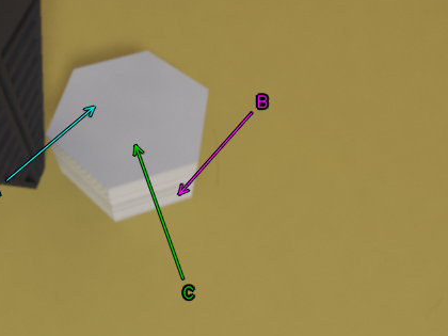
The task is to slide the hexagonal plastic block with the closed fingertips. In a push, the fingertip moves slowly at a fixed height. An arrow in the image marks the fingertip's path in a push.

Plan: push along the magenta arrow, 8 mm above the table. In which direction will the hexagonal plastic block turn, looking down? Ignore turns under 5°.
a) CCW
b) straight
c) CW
c
